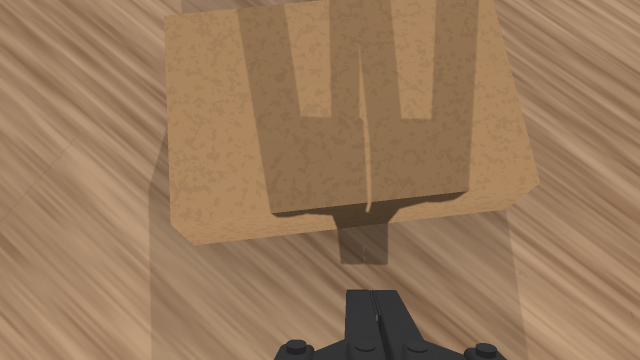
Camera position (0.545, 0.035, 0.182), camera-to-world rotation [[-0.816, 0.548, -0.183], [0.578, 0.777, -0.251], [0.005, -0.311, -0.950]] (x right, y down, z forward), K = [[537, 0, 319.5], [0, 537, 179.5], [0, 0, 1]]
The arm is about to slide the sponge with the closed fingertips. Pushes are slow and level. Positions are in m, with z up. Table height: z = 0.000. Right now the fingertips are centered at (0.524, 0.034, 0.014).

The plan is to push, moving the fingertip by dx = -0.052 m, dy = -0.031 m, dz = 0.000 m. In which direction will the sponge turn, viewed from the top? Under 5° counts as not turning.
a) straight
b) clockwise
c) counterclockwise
c
